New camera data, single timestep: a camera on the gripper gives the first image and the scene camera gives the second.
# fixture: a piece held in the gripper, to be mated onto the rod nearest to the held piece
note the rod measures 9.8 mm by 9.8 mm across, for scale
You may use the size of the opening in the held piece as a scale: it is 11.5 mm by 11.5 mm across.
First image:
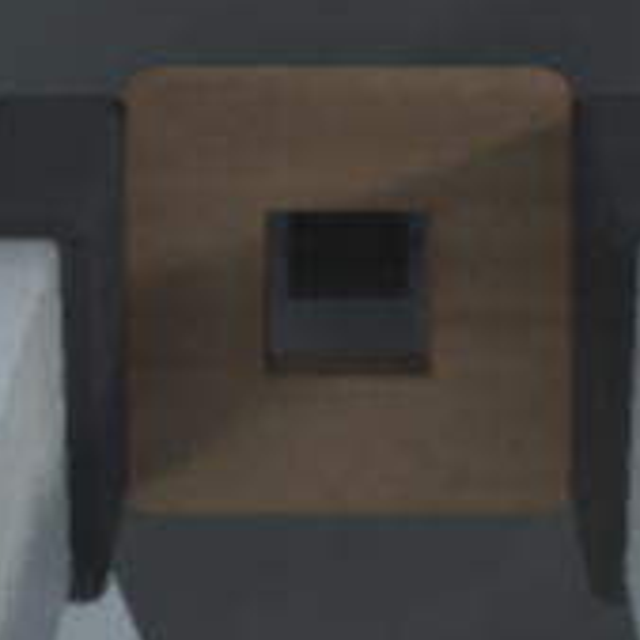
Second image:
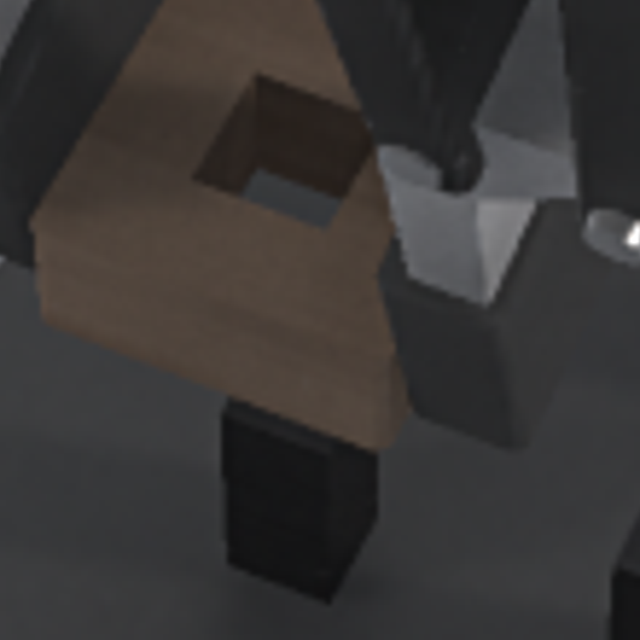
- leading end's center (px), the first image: (347, 274)
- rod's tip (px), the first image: (348, 239)
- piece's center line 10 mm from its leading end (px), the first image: (348, 290)
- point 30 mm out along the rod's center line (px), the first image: (348, 280)
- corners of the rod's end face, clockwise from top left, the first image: (287, 179), (408, 179), (408, 299), (287, 299)
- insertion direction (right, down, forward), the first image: [0.00, -0.05, 1.00]
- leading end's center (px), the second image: (291, 246)
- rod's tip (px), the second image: (298, 390)
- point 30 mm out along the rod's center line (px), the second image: (293, 162)
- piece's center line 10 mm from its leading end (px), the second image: (290, 168)
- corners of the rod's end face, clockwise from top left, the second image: (270, 325), (377, 366), (327, 455), (219, 414)
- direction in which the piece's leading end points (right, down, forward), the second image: [-0.01, 0.46, 0.89]
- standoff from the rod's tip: 20 mm
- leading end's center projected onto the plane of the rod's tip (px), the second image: (295, 396)
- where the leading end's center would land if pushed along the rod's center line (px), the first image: (347, 247)
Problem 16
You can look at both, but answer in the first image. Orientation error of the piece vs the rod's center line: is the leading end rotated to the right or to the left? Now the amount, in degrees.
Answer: 0°
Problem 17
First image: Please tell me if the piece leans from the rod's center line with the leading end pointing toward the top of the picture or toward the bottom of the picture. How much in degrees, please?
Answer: 0°
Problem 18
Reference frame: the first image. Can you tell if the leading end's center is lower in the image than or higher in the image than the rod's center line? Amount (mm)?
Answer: lower, 1 mm
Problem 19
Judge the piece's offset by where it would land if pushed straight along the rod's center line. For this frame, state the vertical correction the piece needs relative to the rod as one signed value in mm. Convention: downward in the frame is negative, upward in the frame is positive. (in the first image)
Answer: +1 mm
